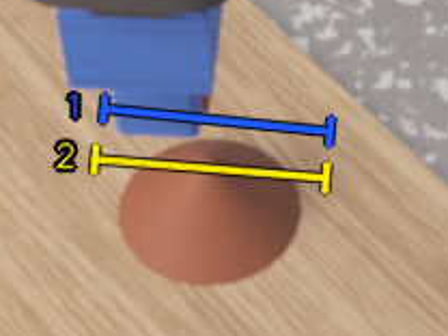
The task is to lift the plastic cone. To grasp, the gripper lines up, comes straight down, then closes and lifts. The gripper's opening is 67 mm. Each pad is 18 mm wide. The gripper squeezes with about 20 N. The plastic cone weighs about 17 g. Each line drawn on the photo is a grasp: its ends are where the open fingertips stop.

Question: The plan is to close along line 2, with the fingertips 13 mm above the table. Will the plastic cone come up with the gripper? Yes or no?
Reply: No
